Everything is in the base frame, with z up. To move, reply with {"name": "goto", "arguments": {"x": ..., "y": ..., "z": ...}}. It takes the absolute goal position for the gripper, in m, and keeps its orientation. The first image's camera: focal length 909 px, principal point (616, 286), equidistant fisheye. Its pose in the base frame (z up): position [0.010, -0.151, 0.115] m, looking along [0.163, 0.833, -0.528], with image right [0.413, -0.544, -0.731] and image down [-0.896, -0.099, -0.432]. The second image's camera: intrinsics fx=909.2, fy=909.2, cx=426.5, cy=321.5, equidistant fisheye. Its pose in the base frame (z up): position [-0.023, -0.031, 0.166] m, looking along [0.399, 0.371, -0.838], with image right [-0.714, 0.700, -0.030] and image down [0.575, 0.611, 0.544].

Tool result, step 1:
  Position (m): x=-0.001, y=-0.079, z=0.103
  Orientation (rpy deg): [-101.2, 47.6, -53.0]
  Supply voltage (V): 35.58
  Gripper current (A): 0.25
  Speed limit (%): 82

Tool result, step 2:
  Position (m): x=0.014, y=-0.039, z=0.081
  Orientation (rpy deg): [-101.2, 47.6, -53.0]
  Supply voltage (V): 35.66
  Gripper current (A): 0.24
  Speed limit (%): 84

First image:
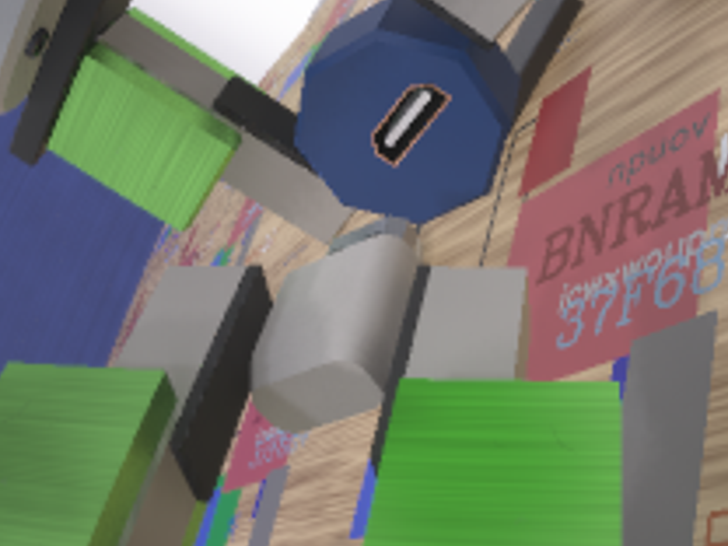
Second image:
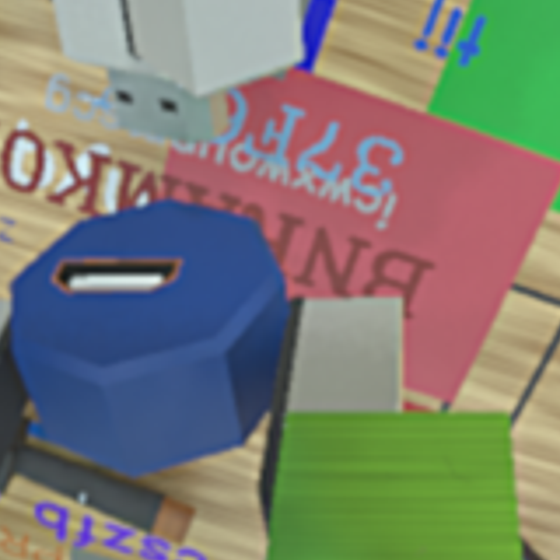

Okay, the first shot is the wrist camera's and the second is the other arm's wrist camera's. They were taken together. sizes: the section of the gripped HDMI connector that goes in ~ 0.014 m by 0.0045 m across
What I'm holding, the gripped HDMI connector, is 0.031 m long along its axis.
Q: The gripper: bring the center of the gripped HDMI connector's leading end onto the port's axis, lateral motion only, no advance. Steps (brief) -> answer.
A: Now at x=0.014, y=-0.039, z=0.081
Move by x=0.006, y=-0.006, z=0.003
x: 0.014 + 0.006 = 0.020
y: -0.039 - 0.006 = -0.045
z: 0.081 + 0.003 = 0.084
So: {"name": "goto", "arguments": {"x": 0.020, "y": -0.045, "z": 0.084}}
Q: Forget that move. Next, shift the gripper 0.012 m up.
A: {"name": "goto", "arguments": {"x": 0.014, "y": -0.039, "z": 0.093}}
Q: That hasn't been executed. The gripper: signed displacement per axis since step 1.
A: x=0.015, y=0.040, z=-0.022
